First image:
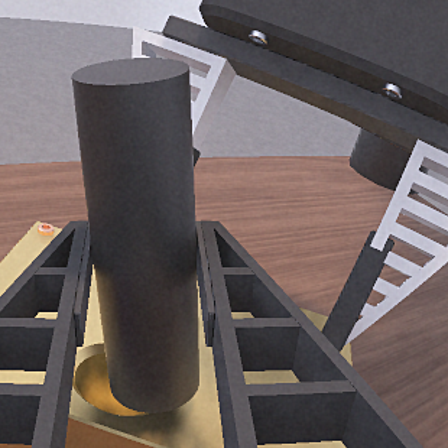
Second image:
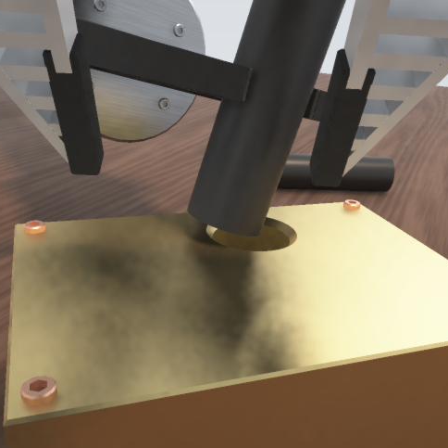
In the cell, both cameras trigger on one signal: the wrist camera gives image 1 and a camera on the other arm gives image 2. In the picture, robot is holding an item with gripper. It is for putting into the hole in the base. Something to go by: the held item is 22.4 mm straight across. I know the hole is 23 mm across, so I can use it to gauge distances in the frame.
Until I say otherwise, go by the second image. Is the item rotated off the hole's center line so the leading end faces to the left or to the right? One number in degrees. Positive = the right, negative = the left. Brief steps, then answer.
Leading end at [223, 221]
50 mm back along its center line: [284, 43]
If it were straight, that would be at [235, 31]
The difference has a component of 50.0 px to the right
At about 3.95 px/mm, that's 50.0 / 3.95 = 12.7 mm
Its top leans asin(12.7 / 50) = 15° that way, so its leading end points to the left
Answer: -15

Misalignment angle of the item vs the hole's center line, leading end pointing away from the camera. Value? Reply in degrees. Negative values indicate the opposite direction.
-9

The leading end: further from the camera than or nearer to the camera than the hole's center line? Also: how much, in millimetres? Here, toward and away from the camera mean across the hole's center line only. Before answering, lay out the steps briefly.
The second image: leading end at [223, 221], hole at [251, 231]
The first image: leading end at [154, 381], hole at [120, 377]
Let g be the gap along the axis, d the offset away from the second image's camera, and s the offset to the right in the second image
s ≈ -8.5 mm
In the second image it looks 2.3 mm out along the axis: 0.92 g + 0.39 d + 0.01 s = 2.3
In the first image it looks 1.3 mm out along the axis: 0.75 g - 0.6 d + 0.29 s = 1.3
Solving: g = 3.4 mm, d = -2.0 mm
Answer: 2.0 mm nearer

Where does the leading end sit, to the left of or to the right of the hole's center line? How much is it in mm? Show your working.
Leading end at [223, 221], hole at [251, 231]
Gap along the axis ≈ 3.5 mm
Pushed straight in, it lands at [223, 232]
Its miss has a component of 28.6 px to the left
Scale that way ≈ 3.38 px/mm
Offset = 28.6 / 3.38 = 8.5 mm
Answer: 8.5 mm left
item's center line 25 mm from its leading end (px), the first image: [148, 299]
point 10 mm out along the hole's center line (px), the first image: [128, 348]
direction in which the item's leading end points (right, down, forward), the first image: [0.07, 0.87, 0.48]
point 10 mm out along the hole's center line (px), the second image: [254, 199]
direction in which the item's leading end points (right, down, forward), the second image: [-0.32, 0.90, 0.31]
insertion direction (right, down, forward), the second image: [-0.06, 0.89, 0.46]
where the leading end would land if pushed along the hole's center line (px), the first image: [151, 391]
